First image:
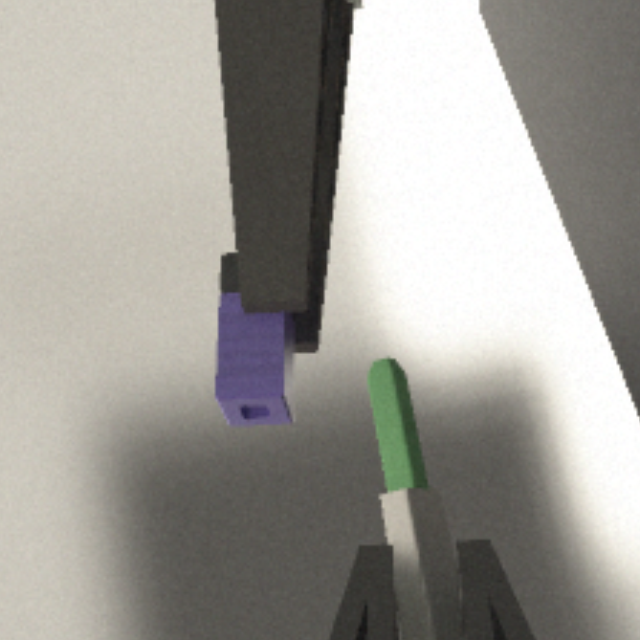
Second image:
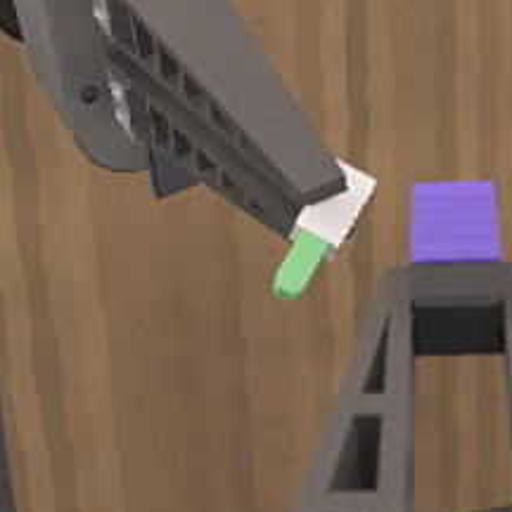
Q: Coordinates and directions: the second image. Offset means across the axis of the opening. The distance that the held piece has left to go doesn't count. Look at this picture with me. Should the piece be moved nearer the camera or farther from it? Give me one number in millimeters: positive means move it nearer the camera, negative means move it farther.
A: +24 mm
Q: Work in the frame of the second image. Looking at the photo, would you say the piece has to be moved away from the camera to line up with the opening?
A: No
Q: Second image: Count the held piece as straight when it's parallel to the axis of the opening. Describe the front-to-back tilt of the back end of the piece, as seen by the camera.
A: Leaning away from the camera
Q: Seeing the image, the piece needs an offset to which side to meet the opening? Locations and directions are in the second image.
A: The right
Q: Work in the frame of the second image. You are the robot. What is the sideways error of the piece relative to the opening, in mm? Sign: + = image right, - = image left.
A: -25 mm
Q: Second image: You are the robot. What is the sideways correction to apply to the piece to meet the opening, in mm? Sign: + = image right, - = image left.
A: +25 mm
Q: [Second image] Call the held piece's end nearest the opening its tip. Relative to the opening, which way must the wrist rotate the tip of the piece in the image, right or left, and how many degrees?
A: Right, 11.7 degrees
